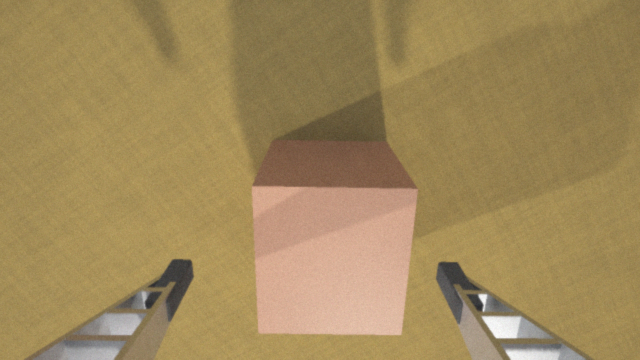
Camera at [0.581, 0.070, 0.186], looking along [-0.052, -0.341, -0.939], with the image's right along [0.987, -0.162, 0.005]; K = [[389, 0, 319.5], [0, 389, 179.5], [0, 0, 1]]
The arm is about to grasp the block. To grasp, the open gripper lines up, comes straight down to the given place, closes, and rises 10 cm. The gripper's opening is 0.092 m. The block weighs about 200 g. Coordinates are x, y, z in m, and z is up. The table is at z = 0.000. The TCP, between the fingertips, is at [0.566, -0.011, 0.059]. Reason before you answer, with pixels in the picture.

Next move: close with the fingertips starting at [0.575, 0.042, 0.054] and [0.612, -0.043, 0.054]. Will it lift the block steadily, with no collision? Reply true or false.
Open fingertips: [316, 128] and [437, 312]
Their height above the table: 0.054 m
Way in: clear.
The fingers overlap it by 0.009 m from their tips.
They meet a corner or a slope.
That's too steep for friction to hold.
Answer: false
